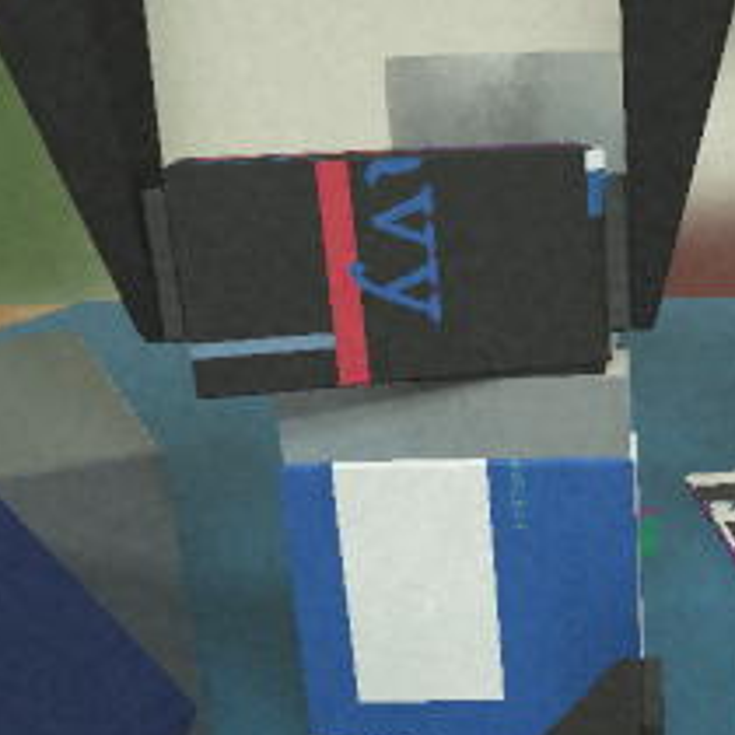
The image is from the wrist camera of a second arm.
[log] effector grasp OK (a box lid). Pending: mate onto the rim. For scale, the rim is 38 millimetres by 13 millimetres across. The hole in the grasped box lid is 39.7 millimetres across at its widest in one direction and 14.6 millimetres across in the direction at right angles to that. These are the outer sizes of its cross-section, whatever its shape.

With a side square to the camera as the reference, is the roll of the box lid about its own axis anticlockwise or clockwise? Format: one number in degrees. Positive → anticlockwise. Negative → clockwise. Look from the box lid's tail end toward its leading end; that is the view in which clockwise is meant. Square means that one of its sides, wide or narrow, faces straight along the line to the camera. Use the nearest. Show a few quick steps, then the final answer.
Across its leading end, its midline runs from [203, 380] to [593, 346]
Square to the camera, that would run from [205, 377] to [595, 349]
So it's rolled about 4° anticlockwise
Answer: 4
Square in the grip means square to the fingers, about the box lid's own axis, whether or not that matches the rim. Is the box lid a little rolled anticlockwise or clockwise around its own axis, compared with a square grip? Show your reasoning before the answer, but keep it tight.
Across its leading end, its midline runs from [203, 380] to [593, 346]
Square in the fingers, that would run from [215, 367] to [598, 358]
So it's rolled about 16° anticlockwise
Answer: Anticlockwise
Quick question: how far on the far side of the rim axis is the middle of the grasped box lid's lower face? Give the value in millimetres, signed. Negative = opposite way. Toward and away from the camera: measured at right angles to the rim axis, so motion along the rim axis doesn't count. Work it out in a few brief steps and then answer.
Leading end at [406, 363], rim at [458, 365]
Gap along the axis ≈ 1.1 mm
Pushed straight on, it lands at [407, 372]
Its miss has a component of 3.3 px nearer to the camera
Scale that way ≈ 2.04 px/mm
Offset = 3.3 / 2.04 = 1.6 mm
Answer: -1.6
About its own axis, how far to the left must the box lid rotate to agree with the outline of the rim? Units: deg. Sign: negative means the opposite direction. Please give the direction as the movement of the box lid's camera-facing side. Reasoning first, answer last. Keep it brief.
Across its leading end, its midline runs from [203, 380] to [593, 346]
Matched to the rim, that would run from [215, 367] to [598, 358]
So it's rolled about 16° to the right
Answer: 16
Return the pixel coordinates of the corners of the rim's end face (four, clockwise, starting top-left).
[273, 384], [307, 357], [629, 349], [626, 375]
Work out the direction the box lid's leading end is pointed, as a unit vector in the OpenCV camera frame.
[0.03, 0.95, 0.32]
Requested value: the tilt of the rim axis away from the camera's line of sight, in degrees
77°
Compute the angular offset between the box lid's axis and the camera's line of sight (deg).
77°
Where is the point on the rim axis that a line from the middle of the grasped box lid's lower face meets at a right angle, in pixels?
[458, 356]
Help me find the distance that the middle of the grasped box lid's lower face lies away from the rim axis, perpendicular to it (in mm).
5.9 mm
